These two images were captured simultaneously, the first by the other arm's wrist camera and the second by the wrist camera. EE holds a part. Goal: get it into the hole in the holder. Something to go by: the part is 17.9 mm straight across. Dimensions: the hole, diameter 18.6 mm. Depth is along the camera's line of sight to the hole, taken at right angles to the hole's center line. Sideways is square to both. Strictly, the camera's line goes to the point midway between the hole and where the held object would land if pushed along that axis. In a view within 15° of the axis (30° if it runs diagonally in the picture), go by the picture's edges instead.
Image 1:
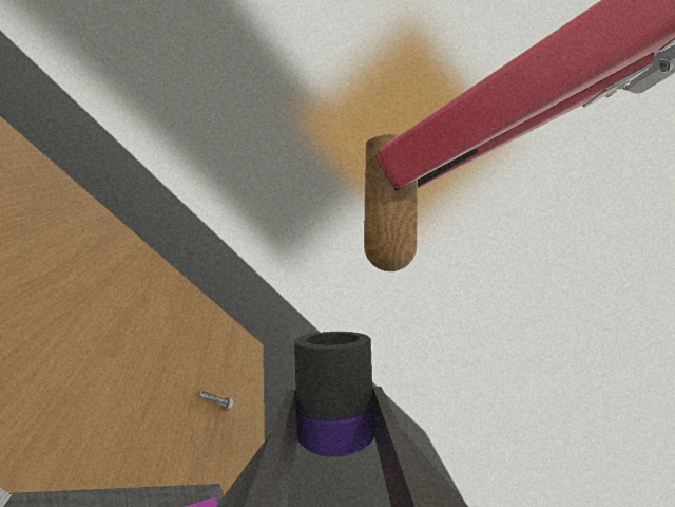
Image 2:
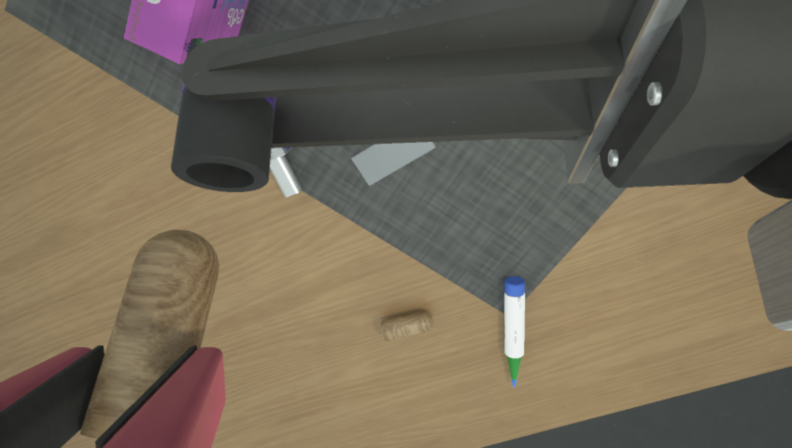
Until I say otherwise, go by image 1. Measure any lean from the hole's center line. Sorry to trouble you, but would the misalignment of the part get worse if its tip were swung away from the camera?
No
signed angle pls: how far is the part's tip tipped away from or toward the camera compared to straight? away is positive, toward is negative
-6°
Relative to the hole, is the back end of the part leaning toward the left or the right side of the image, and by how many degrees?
Toward the right side, 3 degrees
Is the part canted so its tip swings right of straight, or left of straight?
Left
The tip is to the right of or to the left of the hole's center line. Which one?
Right
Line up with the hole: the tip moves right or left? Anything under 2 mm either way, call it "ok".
Left
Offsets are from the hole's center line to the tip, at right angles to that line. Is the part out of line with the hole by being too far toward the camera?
Yes
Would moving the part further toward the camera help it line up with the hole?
No
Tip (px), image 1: (389, 271)
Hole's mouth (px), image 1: (332, 338)
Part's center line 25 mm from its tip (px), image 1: (390, 198)
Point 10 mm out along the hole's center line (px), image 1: (331, 309)
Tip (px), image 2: (187, 232)
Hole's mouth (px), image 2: (221, 176)
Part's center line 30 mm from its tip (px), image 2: (150, 365)
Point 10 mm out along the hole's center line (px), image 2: (217, 209)
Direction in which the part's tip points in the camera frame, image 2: [0.11, -0.93, 0.34]
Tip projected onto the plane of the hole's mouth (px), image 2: (199, 143)
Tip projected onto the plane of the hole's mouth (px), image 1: (392, 339)
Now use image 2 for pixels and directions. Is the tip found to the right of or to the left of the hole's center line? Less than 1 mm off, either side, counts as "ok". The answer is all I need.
Left
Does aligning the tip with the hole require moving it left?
No
